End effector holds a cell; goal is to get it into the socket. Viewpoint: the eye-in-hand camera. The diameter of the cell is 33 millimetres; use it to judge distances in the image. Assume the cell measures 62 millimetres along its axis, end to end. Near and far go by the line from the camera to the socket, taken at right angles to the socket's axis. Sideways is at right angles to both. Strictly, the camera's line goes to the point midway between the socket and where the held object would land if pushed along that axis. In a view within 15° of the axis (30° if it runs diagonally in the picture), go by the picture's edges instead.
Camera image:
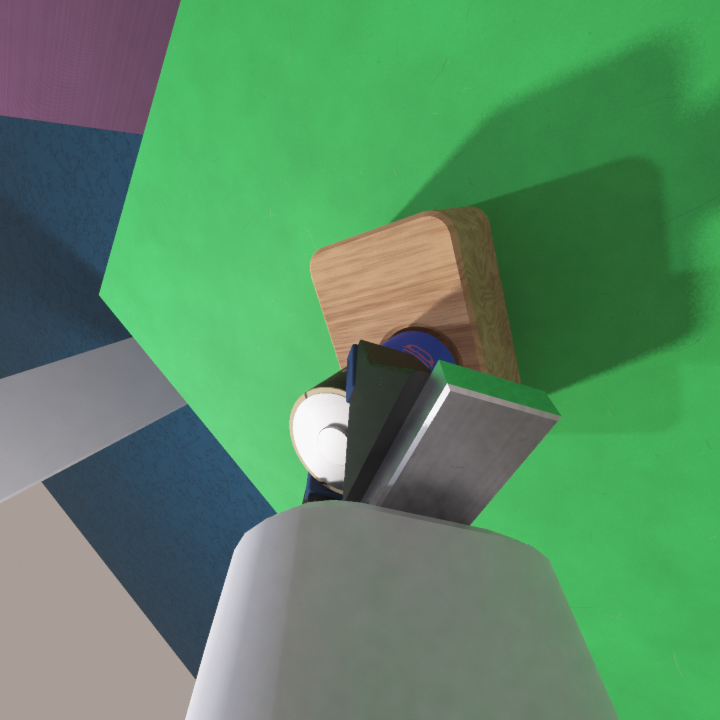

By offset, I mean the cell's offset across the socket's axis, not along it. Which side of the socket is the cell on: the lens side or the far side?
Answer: the lens side
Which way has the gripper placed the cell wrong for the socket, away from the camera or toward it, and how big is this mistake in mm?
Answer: Toward the camera, 1.3 mm.
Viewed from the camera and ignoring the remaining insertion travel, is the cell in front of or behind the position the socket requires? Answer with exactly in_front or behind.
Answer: in_front
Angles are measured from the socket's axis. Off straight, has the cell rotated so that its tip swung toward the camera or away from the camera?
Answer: Away from the camera
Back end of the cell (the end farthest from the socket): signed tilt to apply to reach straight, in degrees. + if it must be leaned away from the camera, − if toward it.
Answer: 3°
